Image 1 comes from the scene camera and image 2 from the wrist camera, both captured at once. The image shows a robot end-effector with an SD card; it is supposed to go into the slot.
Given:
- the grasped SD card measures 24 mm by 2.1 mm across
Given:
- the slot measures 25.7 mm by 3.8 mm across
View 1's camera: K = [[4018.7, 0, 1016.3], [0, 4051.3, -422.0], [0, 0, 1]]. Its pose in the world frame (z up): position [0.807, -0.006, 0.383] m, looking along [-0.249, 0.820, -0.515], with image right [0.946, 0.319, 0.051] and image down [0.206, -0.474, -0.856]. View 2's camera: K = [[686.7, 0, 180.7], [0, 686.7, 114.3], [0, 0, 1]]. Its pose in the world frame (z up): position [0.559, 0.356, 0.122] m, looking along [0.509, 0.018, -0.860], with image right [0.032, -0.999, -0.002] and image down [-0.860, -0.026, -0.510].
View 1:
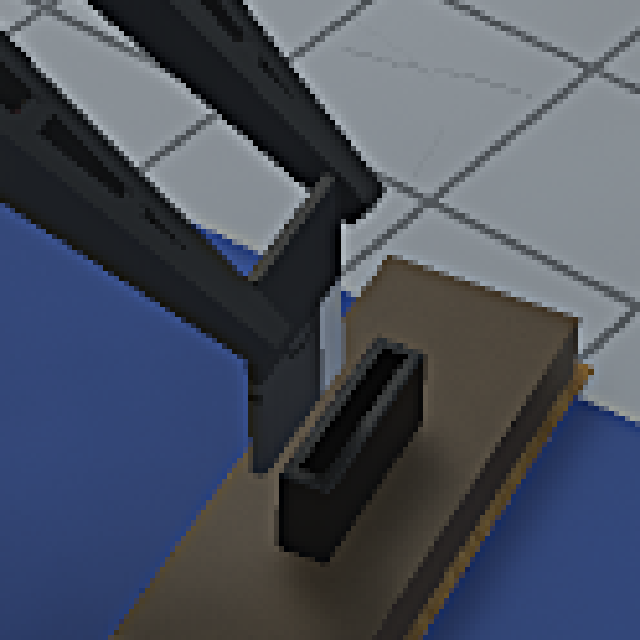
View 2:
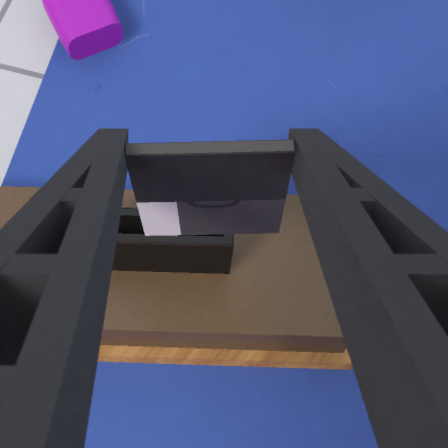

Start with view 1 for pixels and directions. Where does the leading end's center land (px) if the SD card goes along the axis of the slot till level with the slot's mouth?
(296, 452)
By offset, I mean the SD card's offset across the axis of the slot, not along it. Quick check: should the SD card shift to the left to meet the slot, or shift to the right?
It should shift to the right.
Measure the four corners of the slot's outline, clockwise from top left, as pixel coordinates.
(383, 346), (408, 355), (323, 477), (297, 468)
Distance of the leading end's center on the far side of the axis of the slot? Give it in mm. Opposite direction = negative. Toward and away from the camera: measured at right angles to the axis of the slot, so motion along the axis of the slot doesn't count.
-7.9
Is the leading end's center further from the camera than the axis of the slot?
No
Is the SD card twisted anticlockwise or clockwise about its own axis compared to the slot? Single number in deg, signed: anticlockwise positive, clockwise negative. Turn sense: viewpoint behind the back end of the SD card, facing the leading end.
1.8
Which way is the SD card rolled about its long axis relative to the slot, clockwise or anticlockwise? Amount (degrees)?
Anticlockwise, 1.8°
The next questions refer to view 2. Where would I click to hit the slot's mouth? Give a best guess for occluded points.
(156, 225)
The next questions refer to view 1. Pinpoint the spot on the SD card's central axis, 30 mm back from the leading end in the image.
(291, 239)
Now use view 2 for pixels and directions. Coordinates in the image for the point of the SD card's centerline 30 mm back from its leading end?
(209, 153)
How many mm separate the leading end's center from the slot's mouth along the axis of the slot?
6.0 mm
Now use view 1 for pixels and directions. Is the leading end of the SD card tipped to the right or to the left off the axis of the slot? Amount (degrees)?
Right, 3.1°
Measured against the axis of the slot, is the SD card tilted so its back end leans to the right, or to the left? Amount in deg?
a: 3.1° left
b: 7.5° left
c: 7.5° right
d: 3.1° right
a
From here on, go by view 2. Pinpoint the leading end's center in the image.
(211, 229)
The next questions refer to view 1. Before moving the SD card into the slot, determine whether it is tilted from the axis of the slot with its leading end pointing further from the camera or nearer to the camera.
Nearer
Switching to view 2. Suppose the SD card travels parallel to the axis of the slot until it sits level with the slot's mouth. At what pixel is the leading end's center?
(210, 243)
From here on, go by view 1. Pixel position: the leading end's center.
(297, 419)
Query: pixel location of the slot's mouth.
(353, 410)
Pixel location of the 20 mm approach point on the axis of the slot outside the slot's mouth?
(359, 301)
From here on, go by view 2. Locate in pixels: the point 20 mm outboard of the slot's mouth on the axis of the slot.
(153, 172)
